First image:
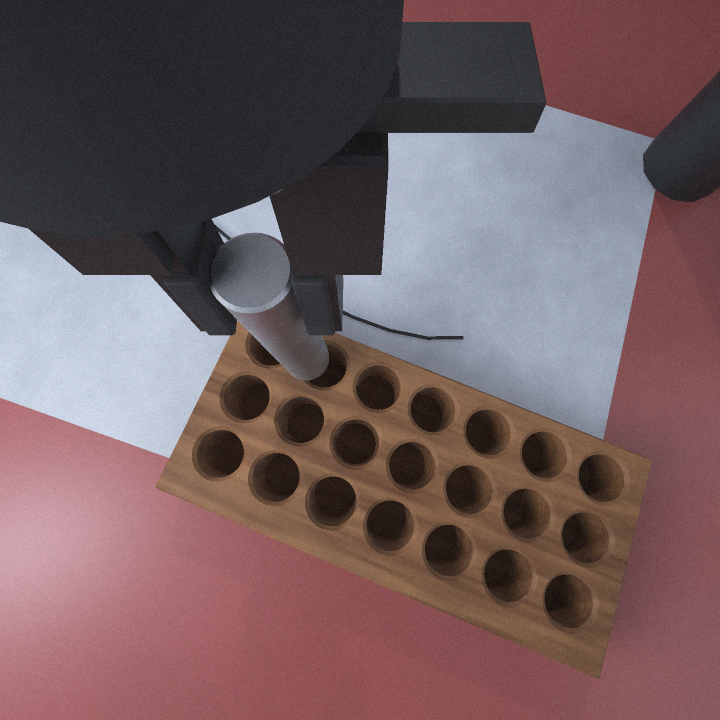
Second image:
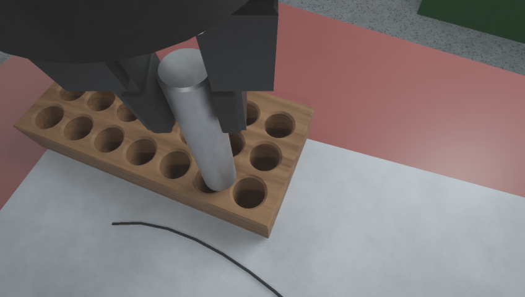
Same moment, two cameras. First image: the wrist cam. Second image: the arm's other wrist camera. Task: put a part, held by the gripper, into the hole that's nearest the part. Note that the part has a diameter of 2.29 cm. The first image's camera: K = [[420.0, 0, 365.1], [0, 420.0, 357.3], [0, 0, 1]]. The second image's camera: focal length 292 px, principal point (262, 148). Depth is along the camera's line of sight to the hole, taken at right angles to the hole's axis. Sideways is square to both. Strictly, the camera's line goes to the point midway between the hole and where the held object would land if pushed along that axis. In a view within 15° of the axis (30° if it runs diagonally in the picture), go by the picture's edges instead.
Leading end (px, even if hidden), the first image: (307, 358)
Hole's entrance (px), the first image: (324, 364)
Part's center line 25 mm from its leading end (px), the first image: (299, 347)
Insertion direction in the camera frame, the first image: [-0.03, 0.21, 0.98]
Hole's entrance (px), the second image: (210, 177)
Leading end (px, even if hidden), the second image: (220, 176)
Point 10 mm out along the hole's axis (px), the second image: (207, 171)
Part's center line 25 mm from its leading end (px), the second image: (215, 161)
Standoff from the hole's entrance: 6 mm
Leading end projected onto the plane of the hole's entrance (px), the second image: (221, 179)
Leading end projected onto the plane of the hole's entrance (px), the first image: (308, 361)

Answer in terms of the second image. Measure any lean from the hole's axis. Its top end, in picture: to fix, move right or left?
left

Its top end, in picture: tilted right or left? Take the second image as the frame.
right

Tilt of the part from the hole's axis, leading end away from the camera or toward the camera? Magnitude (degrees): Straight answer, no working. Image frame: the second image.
1° away

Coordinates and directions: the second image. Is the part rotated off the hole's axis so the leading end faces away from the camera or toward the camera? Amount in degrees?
1° away

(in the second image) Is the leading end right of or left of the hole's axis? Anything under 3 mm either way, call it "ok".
Right

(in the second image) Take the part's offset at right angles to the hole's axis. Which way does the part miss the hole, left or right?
right

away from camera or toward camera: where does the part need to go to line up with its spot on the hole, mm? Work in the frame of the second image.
away from camera, 5 mm

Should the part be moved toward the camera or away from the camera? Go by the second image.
away from the camera
